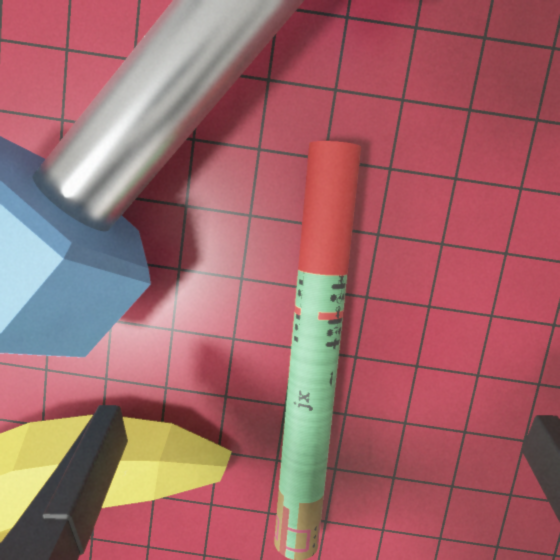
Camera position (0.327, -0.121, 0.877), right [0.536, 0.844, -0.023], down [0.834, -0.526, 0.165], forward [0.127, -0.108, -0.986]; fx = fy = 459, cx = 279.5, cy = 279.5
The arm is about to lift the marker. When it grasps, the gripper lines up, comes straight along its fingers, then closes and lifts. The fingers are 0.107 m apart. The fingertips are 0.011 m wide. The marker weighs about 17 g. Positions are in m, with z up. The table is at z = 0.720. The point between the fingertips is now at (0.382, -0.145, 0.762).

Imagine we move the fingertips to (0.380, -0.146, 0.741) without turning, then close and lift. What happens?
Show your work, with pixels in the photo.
Open fingertips: (142, 385) and (486, 392)
Their height above the table: 0.021 m
Way in: clear.
Between the pads: nothing. They close 0.003 m short of it.
Answer: The fingers miss it, and close on air.

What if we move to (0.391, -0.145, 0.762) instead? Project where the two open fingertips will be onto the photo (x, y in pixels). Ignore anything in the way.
(144, 450) and (543, 460)
